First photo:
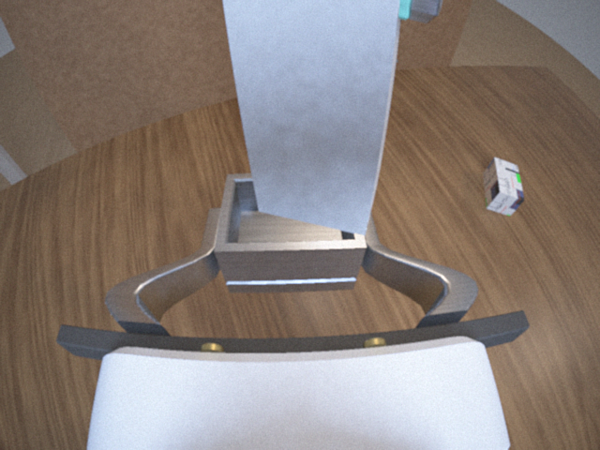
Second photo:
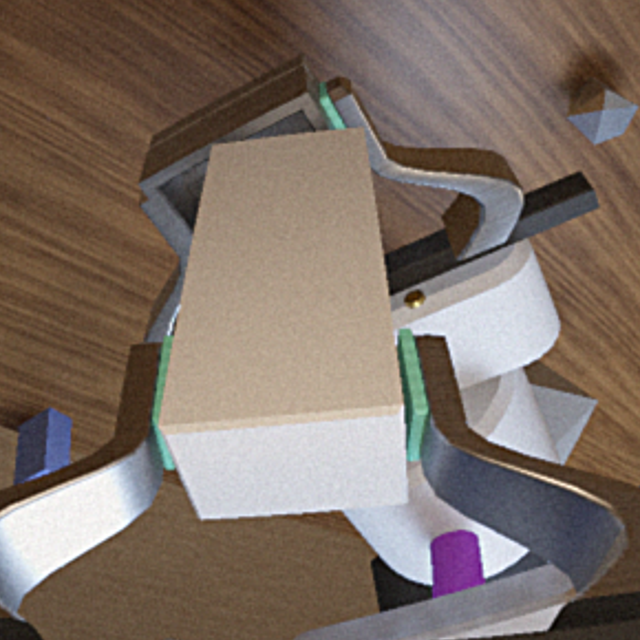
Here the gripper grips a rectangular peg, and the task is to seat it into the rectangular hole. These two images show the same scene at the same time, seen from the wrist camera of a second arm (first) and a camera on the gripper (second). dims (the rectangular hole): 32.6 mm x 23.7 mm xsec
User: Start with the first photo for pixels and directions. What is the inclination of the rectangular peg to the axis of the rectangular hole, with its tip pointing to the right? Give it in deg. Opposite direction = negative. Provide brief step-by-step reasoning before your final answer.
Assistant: Tip at (320, 199)
50 mm back along its center line: (320, 10)
If it were straight, that would be at (333, 11)
The difference has a component of 12.5 px to the left
At about 5.43 px/mm, that's 12.5 / 5.43 = 2.3 mm
Its back end leans asin(2.3 / 50) = 3° that way, so its tip points to the right
Answer: +3

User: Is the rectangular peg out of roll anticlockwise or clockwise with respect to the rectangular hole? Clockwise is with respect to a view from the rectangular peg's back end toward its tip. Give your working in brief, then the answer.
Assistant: Across its tip, its midline runs from (275, 189) to (368, 209)
Matched to the rectangular hole, that would run from (272, 201) to (368, 196)
So it's rolled about 21° clockwise
Answer: Clockwise

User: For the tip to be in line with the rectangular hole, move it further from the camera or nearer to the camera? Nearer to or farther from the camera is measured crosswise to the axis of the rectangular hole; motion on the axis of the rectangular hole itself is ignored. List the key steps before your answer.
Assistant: The first photo: tip at (320, 199), rectangular hole at (289, 206)
The second photo: tip at (294, 177), rectangular hole at (258, 195)
Let g be the gap along the axis, d the offset away from the first photo's camera, and s the offset to the right in the first photo
s ≈ 8.7 mm
In the first photo it looks 1.8 mm out along the axis: 0.69 g + 0.72 d - 0.05 s = 1.8
In the second photo it looks -3.7 mm out along the axis: 0.5 g - 0.77 d - 0.39 s = -3.7
Solving: g = 1.7 mm, d = 1.5 mm
Answer: Nearer

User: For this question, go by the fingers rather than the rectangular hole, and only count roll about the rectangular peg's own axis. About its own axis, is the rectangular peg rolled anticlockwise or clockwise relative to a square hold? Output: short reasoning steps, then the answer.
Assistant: Across its tip, its midline runs from (275, 189) to (368, 209)
Square in the fingers, that would run from (277, 186) to (366, 213)
So it's rolled about 7° anticlockwise
Answer: Anticlockwise
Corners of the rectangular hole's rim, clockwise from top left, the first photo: (235, 180), (341, 177), (353, 238), (226, 241)
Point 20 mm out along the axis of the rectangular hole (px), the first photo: (287, 147)
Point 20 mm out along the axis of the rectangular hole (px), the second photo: (257, 251)
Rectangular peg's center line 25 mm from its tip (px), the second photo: (293, 252)
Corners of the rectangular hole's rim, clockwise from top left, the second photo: (158, 188), (301, 112), (356, 204), (221, 269)
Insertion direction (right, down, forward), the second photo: [-0.05, -0.70, 0.71]
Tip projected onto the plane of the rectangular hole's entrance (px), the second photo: (294, 173)
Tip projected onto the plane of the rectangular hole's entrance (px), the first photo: (320, 203)

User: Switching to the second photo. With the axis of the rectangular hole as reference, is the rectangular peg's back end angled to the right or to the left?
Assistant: Left

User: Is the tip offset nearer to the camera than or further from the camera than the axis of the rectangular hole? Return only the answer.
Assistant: Nearer

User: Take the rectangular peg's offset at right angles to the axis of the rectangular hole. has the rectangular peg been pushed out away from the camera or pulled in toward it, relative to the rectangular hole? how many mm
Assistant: pulled in toward the camera, 4.9 mm
